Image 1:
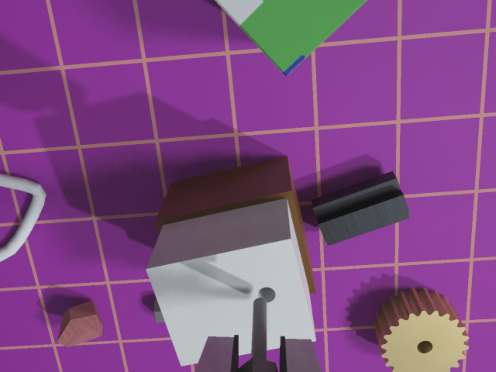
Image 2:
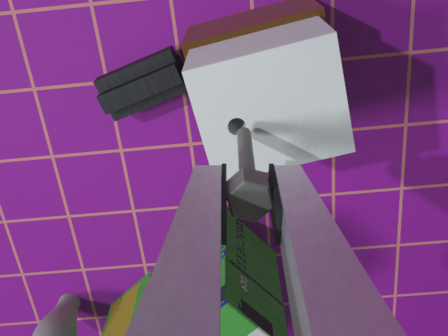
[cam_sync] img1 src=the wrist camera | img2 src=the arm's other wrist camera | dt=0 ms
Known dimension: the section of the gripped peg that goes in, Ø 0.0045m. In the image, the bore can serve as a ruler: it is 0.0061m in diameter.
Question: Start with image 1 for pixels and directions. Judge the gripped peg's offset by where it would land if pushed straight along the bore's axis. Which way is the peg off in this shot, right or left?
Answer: It's off to the left.
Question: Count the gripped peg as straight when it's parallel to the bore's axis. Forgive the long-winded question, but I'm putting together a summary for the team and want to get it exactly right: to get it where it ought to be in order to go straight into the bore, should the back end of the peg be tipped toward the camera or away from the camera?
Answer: Away
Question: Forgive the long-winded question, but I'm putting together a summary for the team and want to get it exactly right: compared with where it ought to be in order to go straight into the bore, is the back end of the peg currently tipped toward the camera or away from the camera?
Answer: Toward
